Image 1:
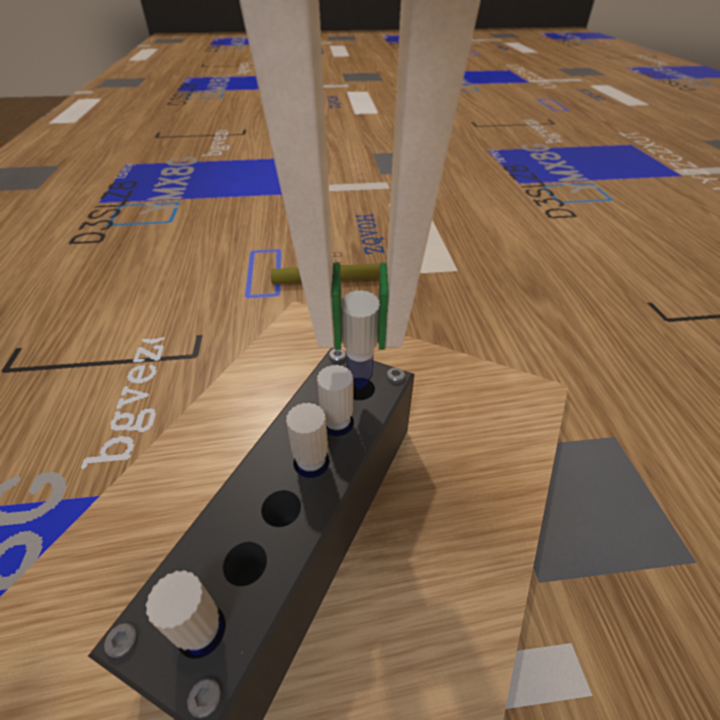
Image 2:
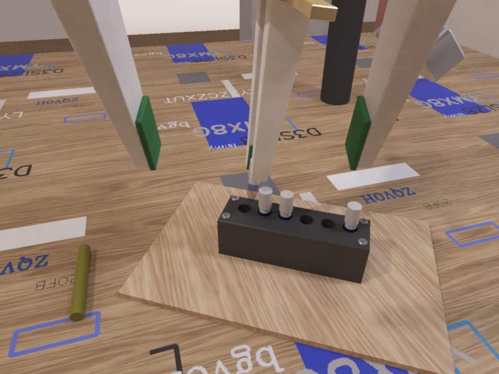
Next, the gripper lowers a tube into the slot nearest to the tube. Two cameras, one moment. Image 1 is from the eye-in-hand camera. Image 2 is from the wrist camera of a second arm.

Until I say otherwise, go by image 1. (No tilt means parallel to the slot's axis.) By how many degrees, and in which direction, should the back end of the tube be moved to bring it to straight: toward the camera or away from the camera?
7°, away from the camera
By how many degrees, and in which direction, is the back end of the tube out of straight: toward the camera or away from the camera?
7°, toward the camera
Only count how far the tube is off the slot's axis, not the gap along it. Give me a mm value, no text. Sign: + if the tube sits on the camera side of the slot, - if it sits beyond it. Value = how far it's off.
5.0
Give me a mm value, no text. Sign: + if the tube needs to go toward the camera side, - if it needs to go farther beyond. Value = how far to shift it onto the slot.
-5.0
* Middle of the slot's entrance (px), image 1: (359, 388)
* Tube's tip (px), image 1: (359, 386)
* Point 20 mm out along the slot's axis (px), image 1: (359, 346)
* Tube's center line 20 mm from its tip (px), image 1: (359, 347)
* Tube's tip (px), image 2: (250, 201)
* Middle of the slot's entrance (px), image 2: (244, 208)
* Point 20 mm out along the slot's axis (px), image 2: (244, 188)
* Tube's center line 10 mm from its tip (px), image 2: (252, 190)
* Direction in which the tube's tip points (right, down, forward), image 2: [-0.13, 0.83, 0.54]
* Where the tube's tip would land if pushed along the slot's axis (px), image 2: (250, 207)
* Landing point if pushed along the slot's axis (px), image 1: (359, 399)
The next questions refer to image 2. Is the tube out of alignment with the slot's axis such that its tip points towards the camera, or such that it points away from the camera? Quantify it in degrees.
1° towards
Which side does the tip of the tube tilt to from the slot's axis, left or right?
Left
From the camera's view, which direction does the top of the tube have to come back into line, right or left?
Left
